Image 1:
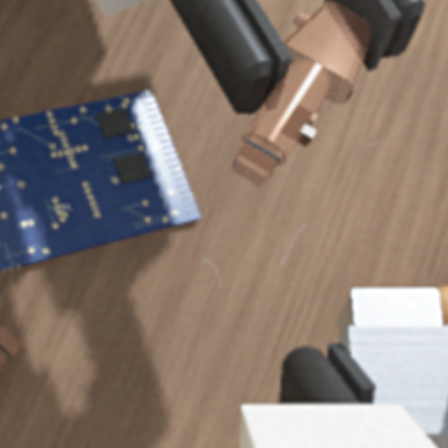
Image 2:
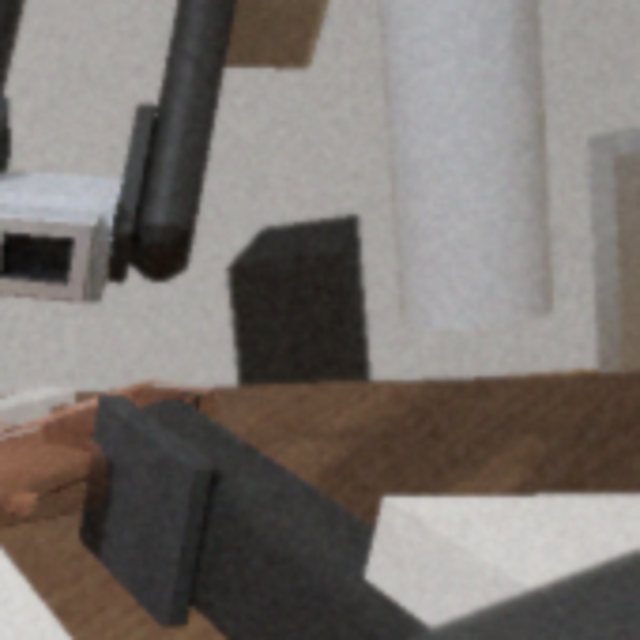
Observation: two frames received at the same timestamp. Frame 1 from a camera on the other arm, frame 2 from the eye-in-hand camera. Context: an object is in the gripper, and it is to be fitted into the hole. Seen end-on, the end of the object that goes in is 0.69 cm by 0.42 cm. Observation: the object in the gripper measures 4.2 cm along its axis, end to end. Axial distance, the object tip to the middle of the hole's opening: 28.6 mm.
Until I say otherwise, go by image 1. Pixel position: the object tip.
(248, 173)
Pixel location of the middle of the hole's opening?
(384, 301)
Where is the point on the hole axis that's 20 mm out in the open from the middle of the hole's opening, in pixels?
(373, 194)
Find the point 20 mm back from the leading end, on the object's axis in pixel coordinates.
(297, 97)
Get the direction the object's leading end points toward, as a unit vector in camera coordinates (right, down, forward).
[-0.51, 0.81, -0.30]
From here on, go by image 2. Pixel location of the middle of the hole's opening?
(35, 258)
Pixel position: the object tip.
(190, 400)
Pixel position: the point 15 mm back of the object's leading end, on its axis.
(101, 434)
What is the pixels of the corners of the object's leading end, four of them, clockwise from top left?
(165, 380), (217, 388), (216, 421), (163, 412)
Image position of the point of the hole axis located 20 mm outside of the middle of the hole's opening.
(13, 295)
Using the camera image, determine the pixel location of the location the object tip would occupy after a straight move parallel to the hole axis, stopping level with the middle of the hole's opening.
(197, 330)
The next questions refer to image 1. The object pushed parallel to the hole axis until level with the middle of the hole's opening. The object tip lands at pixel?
(255, 319)
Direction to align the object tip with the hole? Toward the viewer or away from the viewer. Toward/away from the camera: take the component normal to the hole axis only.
toward
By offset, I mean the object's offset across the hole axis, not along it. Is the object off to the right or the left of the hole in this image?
The left
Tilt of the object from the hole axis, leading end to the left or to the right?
left
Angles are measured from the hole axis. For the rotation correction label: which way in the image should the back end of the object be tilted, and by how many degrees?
Left, 29°
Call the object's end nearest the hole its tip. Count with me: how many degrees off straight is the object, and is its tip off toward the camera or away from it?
11 degrees, toward the camera.
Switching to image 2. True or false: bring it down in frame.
False
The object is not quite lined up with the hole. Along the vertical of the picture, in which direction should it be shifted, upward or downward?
Upward
